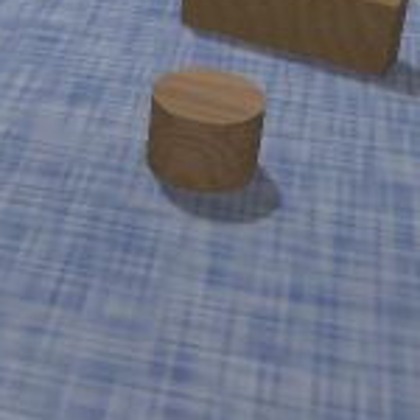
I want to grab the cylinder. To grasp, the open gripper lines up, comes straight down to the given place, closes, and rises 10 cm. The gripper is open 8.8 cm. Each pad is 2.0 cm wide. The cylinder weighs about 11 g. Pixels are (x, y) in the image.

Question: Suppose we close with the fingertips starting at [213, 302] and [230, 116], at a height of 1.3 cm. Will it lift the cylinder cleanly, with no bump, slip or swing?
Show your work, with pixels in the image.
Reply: Way in: a finger hits the cylinder at [200, 80].
Answer: No.
